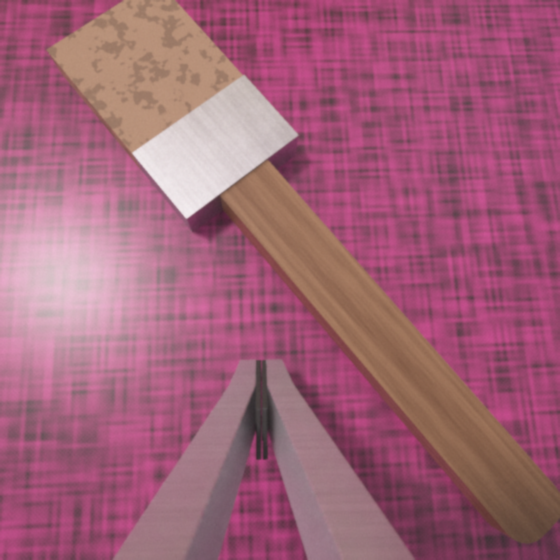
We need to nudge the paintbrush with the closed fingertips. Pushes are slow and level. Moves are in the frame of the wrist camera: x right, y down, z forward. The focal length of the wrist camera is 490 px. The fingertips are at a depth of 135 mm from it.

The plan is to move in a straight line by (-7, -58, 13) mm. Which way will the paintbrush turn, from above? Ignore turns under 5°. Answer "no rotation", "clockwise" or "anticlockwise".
no rotation

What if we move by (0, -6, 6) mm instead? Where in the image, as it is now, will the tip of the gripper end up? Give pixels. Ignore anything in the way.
(262, 354)

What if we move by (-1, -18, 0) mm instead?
(256, 315)

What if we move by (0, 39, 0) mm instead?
(261, 522)
